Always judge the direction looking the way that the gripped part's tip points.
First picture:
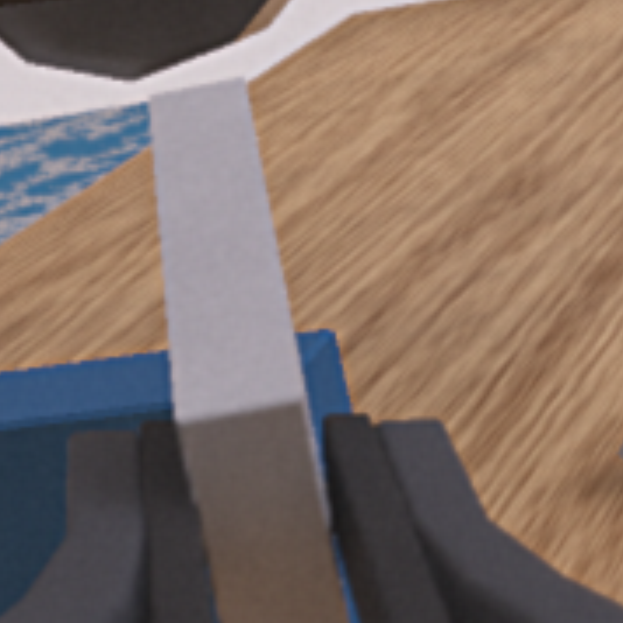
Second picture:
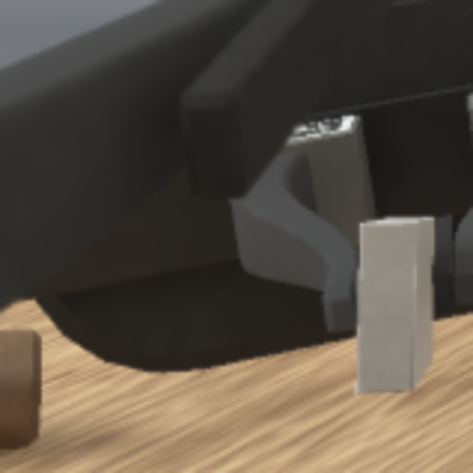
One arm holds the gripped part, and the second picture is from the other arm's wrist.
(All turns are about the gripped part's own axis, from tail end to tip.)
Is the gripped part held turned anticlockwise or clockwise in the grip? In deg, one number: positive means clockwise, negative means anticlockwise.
-9.6
